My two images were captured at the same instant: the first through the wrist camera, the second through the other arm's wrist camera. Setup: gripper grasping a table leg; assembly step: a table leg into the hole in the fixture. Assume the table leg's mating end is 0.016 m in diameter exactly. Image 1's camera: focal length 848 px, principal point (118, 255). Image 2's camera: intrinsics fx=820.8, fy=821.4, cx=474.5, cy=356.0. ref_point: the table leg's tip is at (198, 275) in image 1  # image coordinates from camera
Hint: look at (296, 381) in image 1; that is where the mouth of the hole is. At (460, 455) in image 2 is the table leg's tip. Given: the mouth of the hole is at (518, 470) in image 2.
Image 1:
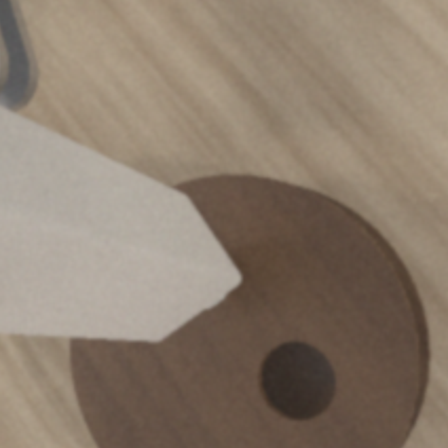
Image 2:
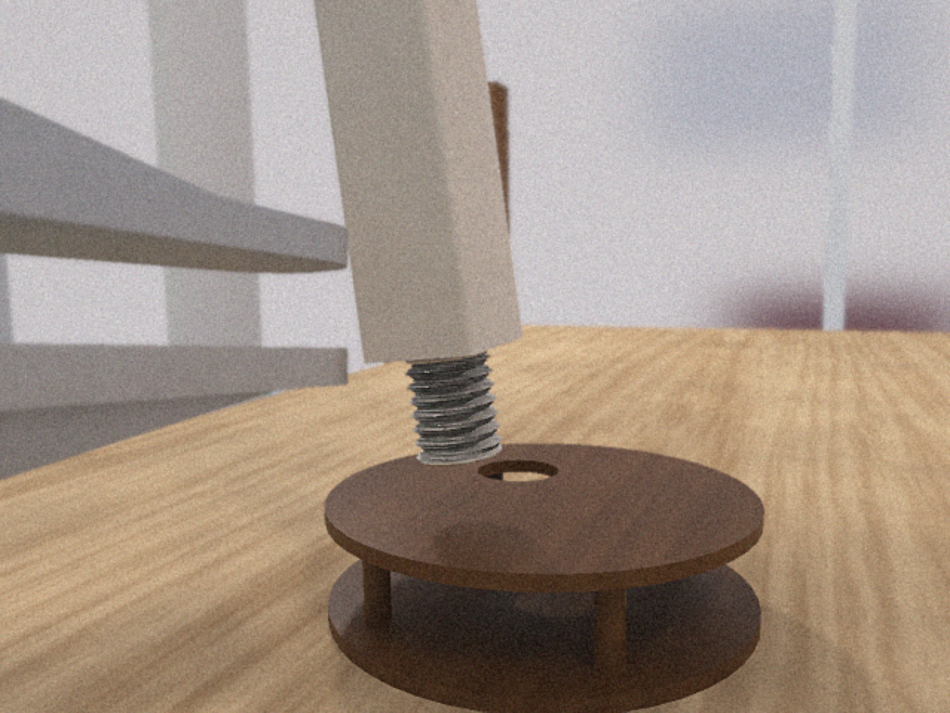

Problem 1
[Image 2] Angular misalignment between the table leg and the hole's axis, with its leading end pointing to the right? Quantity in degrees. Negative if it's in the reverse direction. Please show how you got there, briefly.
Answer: Leading end at (460, 455)
50 mm back along its center line: (421, 177)
If it were straight, that would be at (455, 174)
The difference has a component of 33.9 px to the left
At about 5.73 px/mm, that's 33.9 / 5.73 = 5.9 mm
Its rear end leans asin(5.9 / 50) = 7° that way, so its leading end points to the right
=> 7

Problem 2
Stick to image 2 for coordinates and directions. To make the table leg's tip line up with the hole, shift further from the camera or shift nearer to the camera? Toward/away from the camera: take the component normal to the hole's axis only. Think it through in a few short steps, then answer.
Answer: Image 2: leading end at (460, 455), hole at (518, 470)
Image 1: leading end at (198, 275), hole at (296, 381)
Let g be the gap along the axis, d the offset away from image 2's camera, and s the offset to the right in image 2
s ≈ -11.3 mm
In image 2 it looks 2.6 mm out along the axis: 0.97 g + 0.26 d + 0.01 s = 2.6
In image 1 it looks -29.8 mm across the axis (down is positive): 0.85 d + 0.53 s = -29.8
Solving: g = 10.3 mm, d = -28.0 mm
=> further

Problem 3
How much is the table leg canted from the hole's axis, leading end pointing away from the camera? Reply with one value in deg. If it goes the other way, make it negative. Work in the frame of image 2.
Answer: 0
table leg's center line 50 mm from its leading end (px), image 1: (107, 251)
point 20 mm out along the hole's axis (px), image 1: (269, 394)
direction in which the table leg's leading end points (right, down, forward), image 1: [0.39, 0.10, 0.92]
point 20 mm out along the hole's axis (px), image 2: (517, 378)
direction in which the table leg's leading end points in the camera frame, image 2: [0.13, 0.98, 0.11]
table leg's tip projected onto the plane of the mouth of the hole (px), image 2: (461, 510)
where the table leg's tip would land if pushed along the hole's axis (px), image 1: (215, 274)
